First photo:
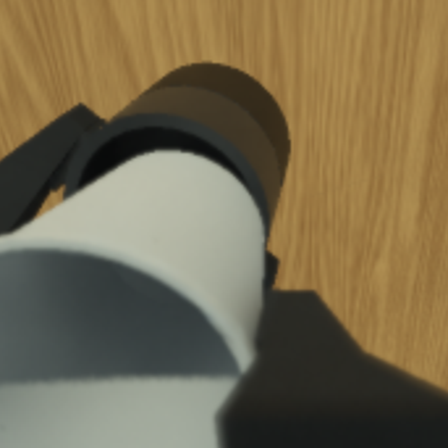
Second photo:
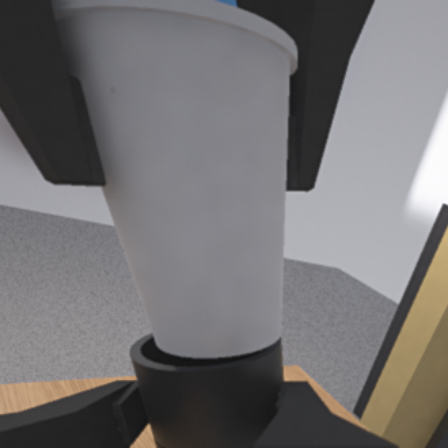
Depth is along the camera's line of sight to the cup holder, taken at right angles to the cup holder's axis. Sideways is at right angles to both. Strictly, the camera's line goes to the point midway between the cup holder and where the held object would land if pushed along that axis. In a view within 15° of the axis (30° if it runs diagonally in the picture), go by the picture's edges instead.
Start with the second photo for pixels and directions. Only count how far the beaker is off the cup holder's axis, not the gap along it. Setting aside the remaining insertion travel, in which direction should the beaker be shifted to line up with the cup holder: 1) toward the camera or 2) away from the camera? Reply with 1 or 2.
2
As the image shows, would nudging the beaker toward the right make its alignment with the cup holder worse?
Yes
